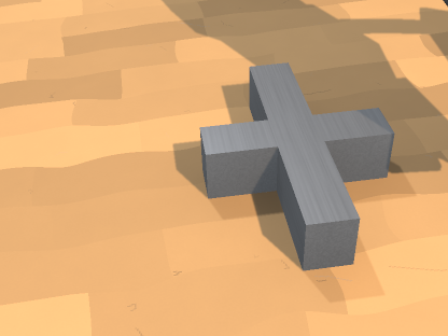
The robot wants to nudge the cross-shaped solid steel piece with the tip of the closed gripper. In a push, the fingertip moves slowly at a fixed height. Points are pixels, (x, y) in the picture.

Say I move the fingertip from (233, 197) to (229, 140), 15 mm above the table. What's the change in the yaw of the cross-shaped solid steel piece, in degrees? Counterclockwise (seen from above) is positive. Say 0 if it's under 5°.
-31
